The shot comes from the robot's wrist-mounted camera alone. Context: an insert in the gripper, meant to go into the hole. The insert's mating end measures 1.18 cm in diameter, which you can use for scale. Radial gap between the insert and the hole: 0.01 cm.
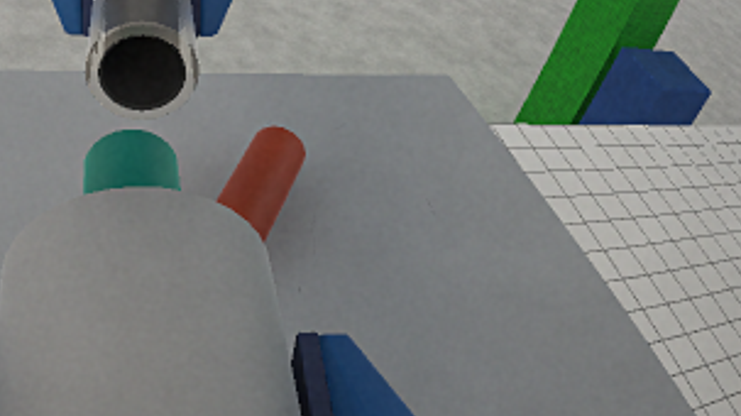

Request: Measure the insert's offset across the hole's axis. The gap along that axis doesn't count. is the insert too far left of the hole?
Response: yes
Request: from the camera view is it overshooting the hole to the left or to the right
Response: to the left
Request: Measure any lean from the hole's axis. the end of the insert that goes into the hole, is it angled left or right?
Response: left
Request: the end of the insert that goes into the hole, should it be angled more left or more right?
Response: right
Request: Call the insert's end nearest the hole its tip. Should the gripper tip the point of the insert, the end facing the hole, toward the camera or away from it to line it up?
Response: Away from it
